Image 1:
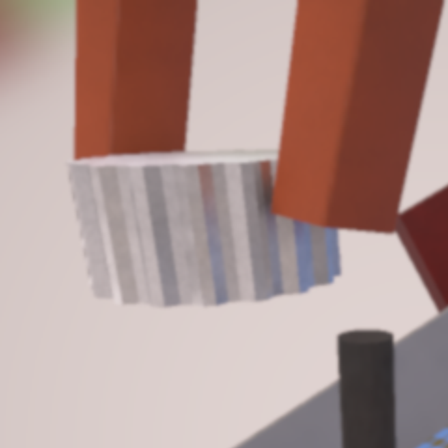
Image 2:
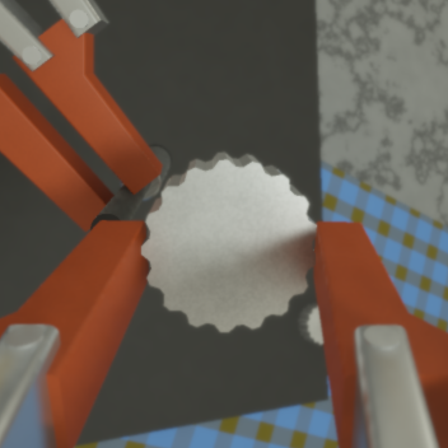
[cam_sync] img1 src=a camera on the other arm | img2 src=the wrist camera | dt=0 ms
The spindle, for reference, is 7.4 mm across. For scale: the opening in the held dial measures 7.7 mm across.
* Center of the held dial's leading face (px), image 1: (220, 279)
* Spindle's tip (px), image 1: (365, 335)
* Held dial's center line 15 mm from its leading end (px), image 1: (206, 170)
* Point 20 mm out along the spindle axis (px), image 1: (359, 171)
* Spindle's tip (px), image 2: (107, 229)
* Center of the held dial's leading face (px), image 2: (228, 228)
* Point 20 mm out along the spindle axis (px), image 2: (88, 255)
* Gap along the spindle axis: 4 mm
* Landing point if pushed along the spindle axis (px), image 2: (228, 223)
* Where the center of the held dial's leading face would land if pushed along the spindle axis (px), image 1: (223, 308)

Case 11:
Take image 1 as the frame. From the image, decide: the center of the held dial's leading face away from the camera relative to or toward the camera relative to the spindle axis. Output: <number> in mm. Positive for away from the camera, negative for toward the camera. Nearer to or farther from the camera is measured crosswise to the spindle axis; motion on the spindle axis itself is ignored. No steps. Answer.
20

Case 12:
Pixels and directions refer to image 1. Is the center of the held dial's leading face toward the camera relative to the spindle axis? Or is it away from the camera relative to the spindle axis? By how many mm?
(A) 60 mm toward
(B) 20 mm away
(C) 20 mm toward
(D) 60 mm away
B

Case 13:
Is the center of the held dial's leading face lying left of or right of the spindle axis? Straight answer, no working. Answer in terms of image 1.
Left

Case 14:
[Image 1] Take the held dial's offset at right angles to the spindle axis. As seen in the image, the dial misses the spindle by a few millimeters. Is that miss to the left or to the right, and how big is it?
To the left, 19 mm

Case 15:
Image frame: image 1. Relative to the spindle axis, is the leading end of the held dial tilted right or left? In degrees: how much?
Right, 1.4°

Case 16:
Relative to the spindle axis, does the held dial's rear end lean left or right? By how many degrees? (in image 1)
Left, 1.4°

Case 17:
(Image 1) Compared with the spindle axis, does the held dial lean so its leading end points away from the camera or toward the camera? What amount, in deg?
Away, 1.1°

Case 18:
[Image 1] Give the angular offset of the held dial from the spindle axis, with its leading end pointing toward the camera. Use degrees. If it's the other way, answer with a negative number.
-1.1
